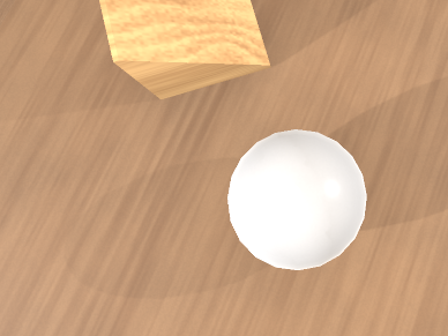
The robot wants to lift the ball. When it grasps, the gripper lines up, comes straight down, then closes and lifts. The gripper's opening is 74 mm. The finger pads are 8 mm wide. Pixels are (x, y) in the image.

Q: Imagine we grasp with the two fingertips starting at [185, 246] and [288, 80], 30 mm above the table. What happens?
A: A finger catches its edge, and pushes it aside.
